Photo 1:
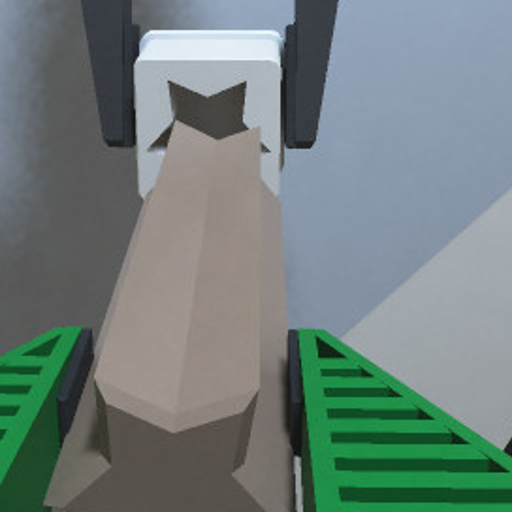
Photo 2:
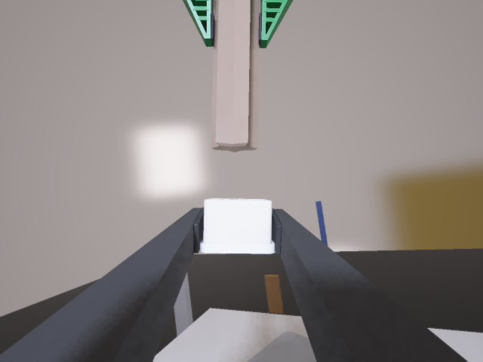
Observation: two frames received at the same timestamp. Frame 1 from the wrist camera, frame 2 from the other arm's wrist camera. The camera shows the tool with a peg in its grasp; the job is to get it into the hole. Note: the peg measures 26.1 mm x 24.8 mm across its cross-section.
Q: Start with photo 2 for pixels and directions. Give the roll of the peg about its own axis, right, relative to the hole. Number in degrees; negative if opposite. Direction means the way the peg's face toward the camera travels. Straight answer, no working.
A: -4
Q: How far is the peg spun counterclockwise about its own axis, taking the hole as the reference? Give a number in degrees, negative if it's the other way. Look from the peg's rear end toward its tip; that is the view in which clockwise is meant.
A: -4
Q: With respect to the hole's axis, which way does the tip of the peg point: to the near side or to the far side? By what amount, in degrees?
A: 0°
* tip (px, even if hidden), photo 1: [215, 175]
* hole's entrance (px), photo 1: [207, 132]
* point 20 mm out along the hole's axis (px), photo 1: [202, 162]
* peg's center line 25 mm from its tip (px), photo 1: [207, 227]
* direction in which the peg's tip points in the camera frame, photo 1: [0.01, -0.30, 0.95]
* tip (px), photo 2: [233, 149]
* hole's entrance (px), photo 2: [238, 199]
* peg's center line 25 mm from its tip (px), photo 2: [234, 103]
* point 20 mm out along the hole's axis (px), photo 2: [238, 162]
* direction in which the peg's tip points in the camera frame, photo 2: [-0.02, 1.00, -0.05]
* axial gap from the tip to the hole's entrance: 27.1 mm
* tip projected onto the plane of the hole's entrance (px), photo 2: [232, 199]
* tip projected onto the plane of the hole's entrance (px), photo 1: [221, 132]
